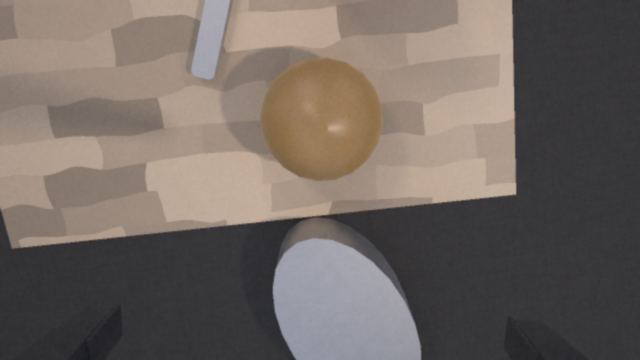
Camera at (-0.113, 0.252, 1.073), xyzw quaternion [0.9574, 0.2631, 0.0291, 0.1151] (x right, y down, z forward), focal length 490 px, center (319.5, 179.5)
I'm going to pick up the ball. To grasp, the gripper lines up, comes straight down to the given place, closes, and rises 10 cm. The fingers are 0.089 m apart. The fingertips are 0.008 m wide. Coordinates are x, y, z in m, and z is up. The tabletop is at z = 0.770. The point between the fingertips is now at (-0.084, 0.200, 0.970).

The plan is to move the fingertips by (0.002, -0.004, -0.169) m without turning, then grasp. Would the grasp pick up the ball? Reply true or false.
false
